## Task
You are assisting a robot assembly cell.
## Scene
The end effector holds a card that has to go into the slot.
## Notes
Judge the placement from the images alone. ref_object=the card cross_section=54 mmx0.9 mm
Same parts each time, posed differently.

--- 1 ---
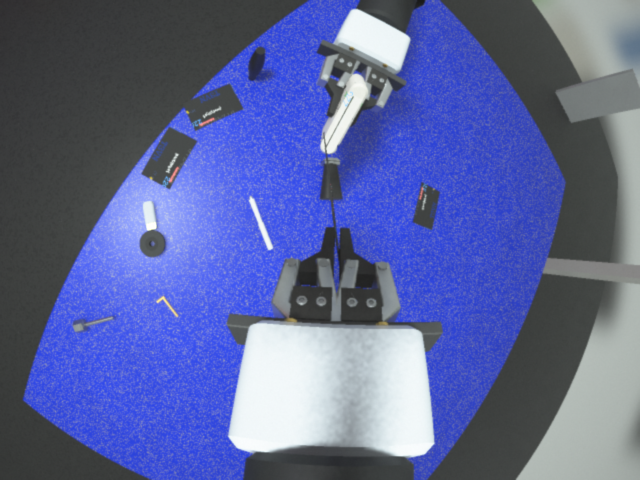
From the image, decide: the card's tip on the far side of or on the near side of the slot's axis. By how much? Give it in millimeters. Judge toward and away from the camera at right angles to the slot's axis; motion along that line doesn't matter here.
16.6 mm to the far side
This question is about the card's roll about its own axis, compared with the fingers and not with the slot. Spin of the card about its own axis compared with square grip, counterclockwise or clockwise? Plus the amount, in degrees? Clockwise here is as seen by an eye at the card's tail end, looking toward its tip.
7 degrees counterclockwise
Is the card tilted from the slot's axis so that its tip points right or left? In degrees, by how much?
5 degrees left
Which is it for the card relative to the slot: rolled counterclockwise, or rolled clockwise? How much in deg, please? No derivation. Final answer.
32 degrees counterclockwise
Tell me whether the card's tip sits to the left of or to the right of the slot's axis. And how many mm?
6.8 mm left
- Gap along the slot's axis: 41.8 mm

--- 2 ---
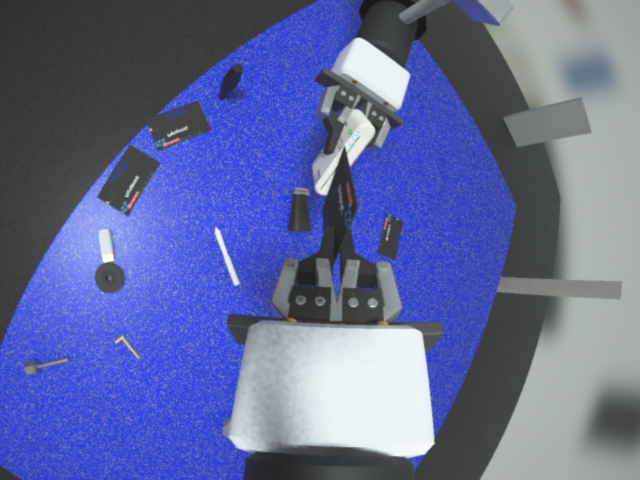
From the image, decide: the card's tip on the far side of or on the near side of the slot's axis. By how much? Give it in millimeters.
6.2 mm to the far side
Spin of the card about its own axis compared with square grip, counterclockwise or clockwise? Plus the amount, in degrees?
16 degrees clockwise
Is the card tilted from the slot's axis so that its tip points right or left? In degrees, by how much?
4 degrees right
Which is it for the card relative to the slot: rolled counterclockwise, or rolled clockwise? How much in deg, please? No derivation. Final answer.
16 degrees counterclockwise
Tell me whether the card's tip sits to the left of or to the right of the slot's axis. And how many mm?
7.1 mm left
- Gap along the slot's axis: 6.9 mm

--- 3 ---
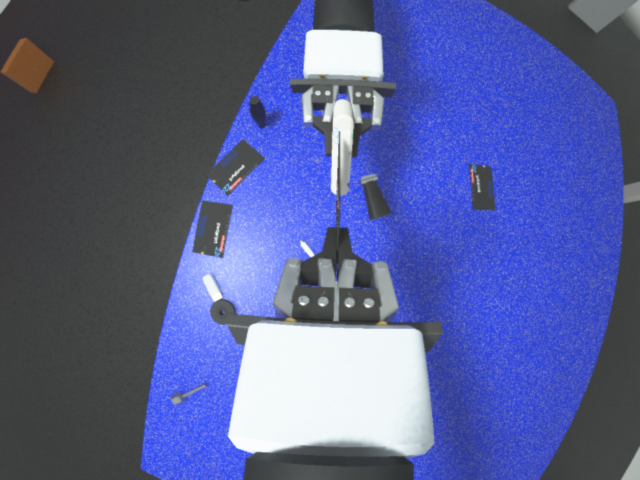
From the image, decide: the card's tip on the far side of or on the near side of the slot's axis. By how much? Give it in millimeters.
0.0 mm
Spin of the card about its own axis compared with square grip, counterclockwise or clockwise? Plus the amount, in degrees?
0 degrees
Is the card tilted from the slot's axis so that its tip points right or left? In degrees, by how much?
0 degrees
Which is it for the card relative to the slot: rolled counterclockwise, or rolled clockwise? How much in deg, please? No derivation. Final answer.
0 degrees
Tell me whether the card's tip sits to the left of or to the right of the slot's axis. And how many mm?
0.0 mm
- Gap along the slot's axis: 6.8 mm

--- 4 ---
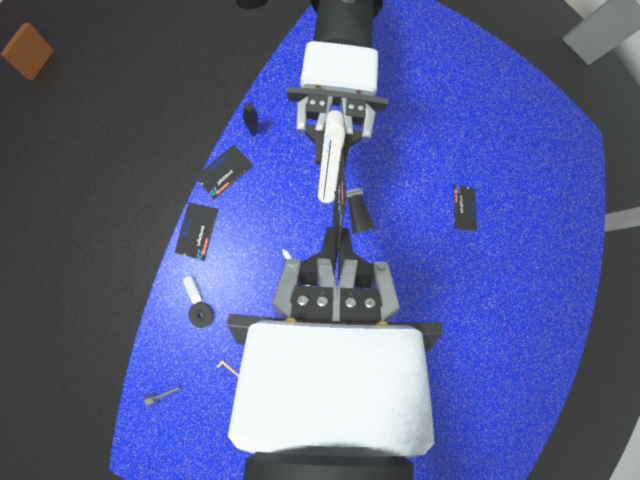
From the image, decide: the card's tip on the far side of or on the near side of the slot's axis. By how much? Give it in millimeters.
2.5 mm to the far side
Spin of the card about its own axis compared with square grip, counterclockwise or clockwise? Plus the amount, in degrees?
5 degrees clockwise
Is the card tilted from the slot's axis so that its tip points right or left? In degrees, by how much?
0 degrees
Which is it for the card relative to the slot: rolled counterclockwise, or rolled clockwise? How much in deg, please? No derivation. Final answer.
0 degrees
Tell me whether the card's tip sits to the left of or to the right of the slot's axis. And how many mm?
8.4 mm right
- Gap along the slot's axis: 9.9 mm

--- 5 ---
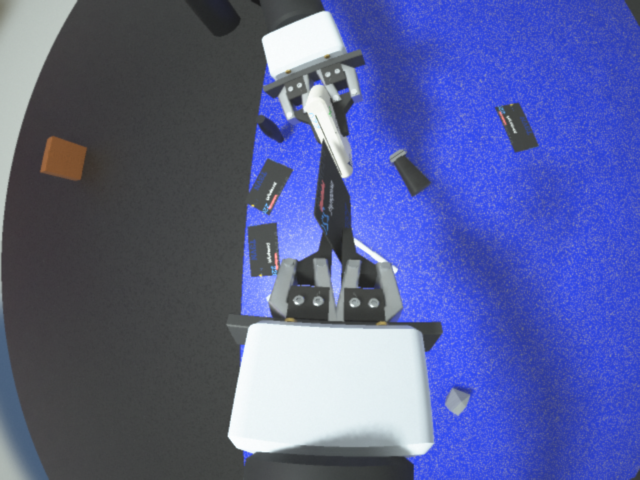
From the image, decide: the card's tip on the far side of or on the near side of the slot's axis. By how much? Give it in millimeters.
14.0 mm to the far side
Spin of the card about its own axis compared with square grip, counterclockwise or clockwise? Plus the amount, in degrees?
24 degrees counterclockwise
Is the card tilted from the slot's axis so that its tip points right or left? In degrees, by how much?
0 degrees
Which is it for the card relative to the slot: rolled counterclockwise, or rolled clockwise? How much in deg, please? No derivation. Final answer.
1 degree counterclockwise
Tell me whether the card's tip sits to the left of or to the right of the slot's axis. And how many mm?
6.4 mm right
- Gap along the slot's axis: 8.8 mm

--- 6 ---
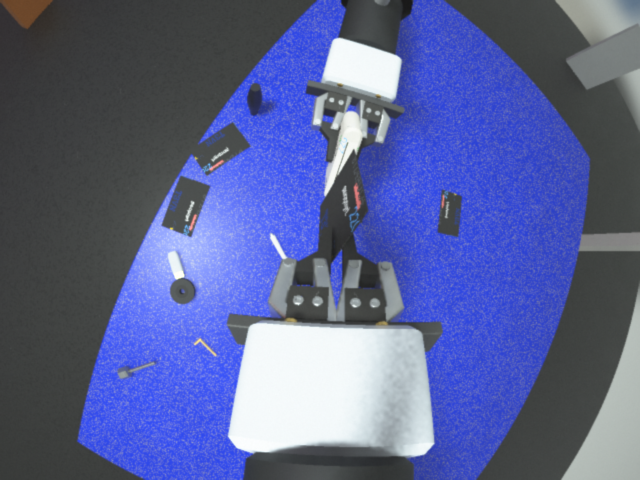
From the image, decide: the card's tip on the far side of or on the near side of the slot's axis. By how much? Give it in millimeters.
2.3 mm to the near side
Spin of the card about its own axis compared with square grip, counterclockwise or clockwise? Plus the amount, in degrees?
26 degrees clockwise
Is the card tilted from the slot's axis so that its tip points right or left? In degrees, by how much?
2 degrees left
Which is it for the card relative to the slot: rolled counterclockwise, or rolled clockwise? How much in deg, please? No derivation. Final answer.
12 degrees clockwise
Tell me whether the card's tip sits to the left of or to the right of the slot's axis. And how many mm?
1.0 mm left
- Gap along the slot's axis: 14.0 mm

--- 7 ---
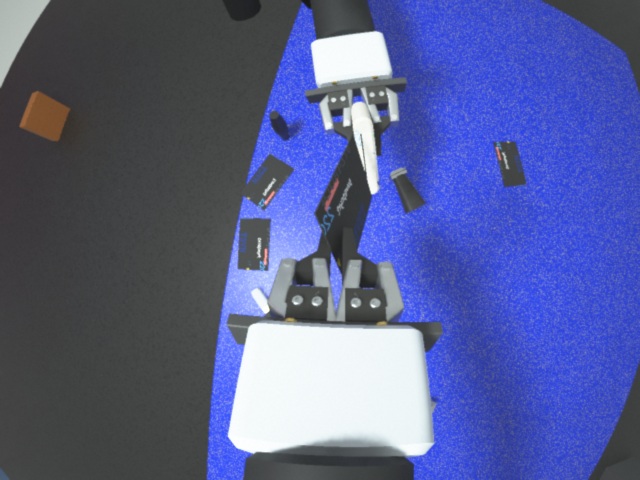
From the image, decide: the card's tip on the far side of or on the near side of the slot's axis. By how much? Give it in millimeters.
7.2 mm to the near side
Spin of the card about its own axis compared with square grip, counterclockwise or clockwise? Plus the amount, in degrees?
20 degrees counterclockwise
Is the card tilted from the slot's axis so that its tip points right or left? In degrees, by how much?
14 degrees right
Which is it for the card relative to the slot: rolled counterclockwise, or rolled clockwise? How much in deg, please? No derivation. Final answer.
8 degrees counterclockwise
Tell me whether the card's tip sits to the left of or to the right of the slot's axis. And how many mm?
1.7 mm left
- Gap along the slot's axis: 15.8 mm
